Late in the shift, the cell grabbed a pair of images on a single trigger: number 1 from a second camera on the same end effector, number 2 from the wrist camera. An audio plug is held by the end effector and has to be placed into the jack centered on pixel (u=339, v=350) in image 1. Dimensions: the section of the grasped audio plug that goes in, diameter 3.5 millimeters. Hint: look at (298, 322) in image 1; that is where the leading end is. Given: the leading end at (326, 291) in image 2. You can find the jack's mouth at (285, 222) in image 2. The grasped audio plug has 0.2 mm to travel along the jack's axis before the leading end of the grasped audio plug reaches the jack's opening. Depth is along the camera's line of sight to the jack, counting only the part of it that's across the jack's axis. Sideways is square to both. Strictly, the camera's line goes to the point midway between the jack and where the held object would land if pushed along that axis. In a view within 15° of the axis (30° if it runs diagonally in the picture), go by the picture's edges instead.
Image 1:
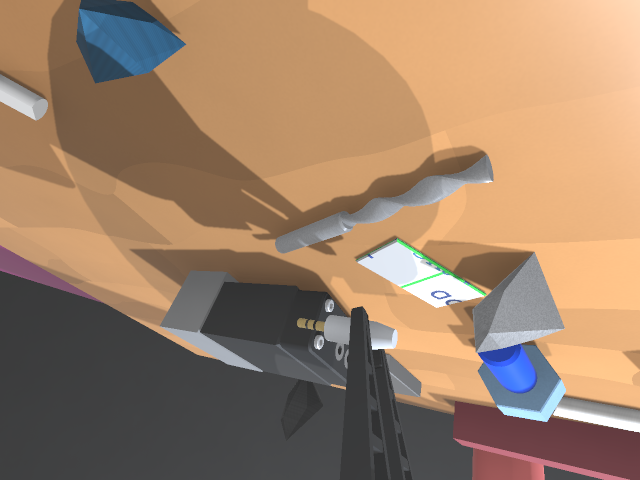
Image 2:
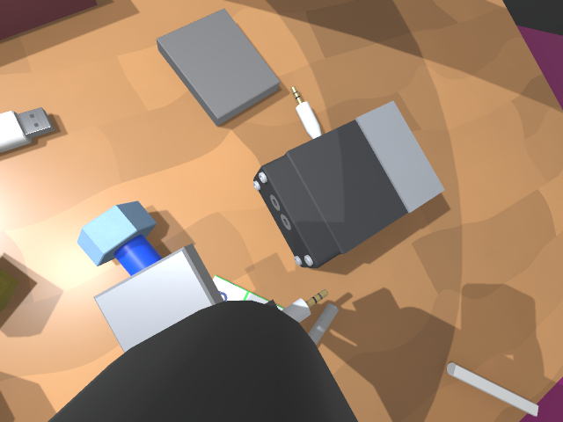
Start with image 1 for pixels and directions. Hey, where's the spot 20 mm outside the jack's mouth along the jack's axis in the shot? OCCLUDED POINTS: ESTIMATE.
(379, 356)
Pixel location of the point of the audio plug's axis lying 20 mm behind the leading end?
(344, 330)
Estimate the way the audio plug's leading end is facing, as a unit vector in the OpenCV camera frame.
[-0.86, -0.01, 0.51]
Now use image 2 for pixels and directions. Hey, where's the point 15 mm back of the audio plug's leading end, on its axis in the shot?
(303, 307)
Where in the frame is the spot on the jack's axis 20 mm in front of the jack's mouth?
(253, 240)
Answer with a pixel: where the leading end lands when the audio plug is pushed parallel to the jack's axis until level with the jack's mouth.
(326, 291)
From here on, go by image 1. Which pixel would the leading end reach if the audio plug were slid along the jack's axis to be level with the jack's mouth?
(298, 322)
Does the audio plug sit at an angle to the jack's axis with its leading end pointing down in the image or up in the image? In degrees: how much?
2° up
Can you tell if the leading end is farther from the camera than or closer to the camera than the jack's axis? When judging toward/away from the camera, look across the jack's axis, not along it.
Closer
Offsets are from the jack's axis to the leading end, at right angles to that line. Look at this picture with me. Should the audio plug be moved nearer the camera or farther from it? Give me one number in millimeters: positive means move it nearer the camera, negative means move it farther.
-41.0 mm
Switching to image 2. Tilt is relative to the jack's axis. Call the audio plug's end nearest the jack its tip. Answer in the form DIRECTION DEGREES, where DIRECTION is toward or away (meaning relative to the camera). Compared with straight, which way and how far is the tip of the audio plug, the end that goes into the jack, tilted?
away 2
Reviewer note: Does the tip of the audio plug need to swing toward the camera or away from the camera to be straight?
The tip needs to swing 2° toward the camera.
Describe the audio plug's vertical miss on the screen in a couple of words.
Too far down
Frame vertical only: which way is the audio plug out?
Toward the bottom
